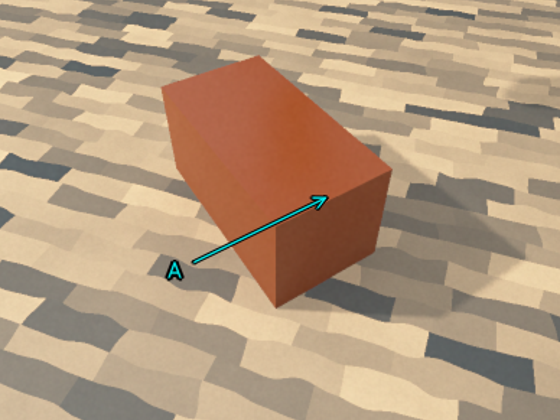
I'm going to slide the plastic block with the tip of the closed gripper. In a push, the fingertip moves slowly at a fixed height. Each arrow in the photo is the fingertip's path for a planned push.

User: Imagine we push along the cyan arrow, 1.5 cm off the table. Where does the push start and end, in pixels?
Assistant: From [193, 262] to [325, 197]

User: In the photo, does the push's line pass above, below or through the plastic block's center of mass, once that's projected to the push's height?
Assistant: Below it

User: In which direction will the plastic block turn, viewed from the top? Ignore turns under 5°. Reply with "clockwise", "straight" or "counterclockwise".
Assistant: counterclockwise
